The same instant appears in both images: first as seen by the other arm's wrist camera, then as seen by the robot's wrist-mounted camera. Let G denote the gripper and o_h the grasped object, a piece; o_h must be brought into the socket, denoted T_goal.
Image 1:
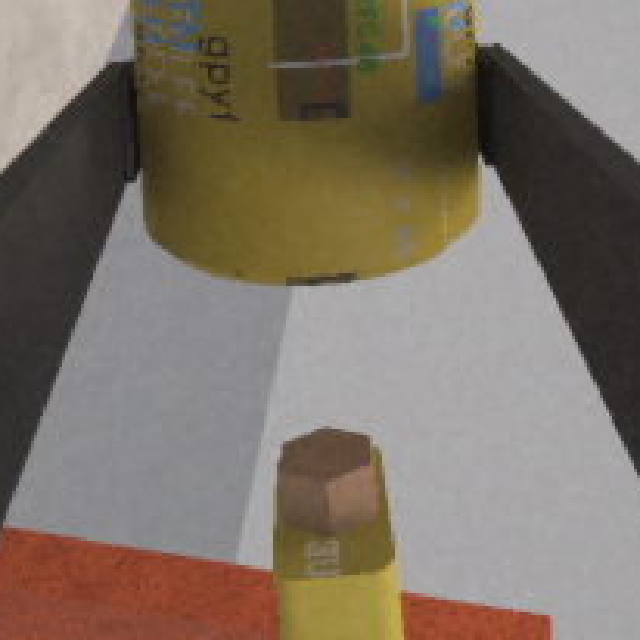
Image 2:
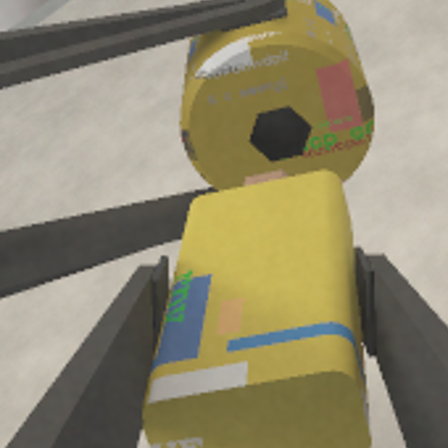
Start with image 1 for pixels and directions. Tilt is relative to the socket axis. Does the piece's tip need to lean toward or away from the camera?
It needs to lean toward the camera.

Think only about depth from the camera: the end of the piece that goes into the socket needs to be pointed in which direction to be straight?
Toward the camera

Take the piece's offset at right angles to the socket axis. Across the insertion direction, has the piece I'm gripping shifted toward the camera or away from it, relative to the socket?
It has shifted toward the camera.

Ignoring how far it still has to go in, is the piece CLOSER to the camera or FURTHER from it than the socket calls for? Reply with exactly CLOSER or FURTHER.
CLOSER

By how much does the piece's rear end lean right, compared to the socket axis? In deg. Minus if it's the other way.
+3

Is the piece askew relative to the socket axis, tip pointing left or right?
Left
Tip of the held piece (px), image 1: [326, 453]
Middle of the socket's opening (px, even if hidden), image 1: [299, 218]
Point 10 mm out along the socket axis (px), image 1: [303, 297]
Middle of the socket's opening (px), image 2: [280, 134]
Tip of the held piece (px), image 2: [272, 199]
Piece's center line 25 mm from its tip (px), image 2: [266, 277]
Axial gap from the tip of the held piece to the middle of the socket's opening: 28.6 mm
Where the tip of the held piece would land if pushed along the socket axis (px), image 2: [267, 129]
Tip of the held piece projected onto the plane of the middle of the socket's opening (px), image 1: [316, 225]

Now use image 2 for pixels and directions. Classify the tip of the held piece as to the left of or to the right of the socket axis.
Left

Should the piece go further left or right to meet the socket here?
right
